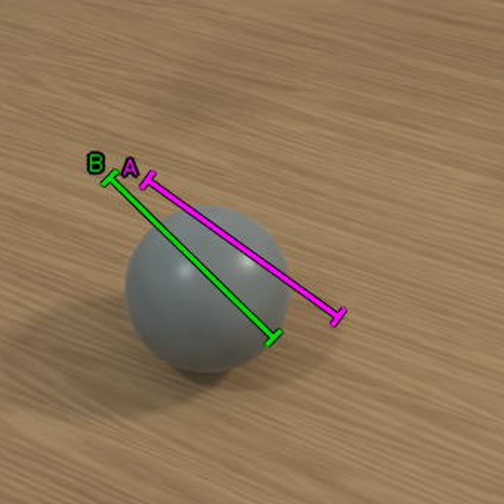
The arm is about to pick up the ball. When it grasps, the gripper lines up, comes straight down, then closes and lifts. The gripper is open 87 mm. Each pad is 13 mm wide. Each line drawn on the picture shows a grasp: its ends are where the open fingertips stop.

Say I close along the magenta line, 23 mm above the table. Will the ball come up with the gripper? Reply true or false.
false
